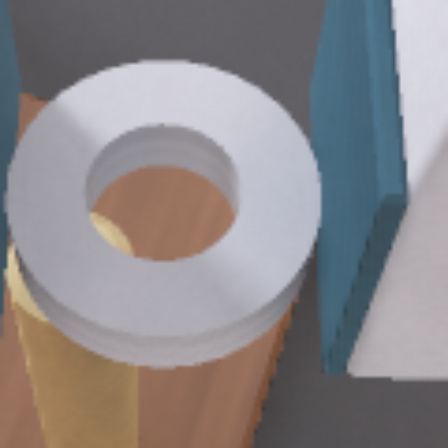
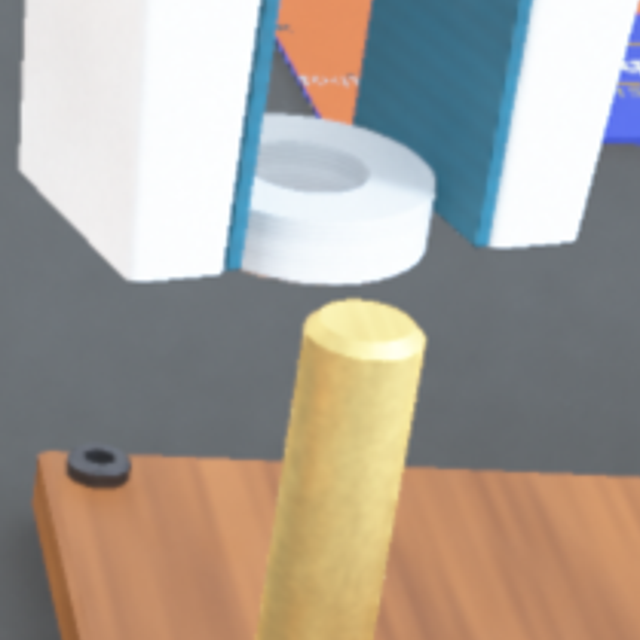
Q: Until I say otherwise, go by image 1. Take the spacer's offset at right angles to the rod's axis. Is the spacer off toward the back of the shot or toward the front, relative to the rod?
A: Toward the front

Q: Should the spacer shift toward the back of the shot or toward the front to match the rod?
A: Toward the back

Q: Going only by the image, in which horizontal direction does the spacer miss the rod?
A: Rightward
